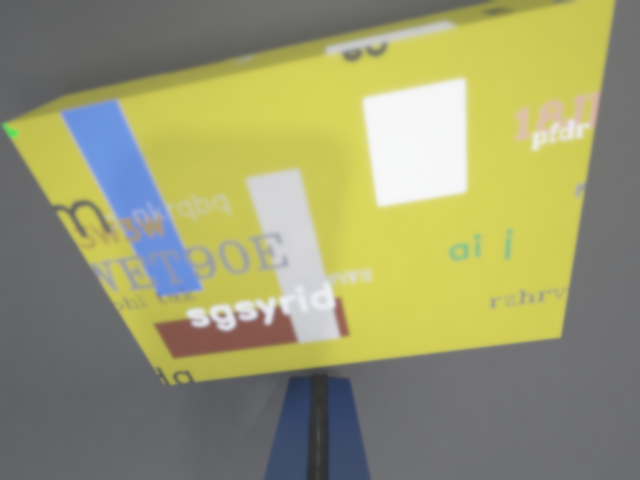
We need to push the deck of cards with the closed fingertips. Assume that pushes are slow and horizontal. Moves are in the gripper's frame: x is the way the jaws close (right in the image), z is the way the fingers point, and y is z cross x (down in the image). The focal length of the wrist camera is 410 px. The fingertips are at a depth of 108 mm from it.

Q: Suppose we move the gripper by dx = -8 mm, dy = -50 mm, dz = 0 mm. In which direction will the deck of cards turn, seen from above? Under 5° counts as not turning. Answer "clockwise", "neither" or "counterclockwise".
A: clockwise
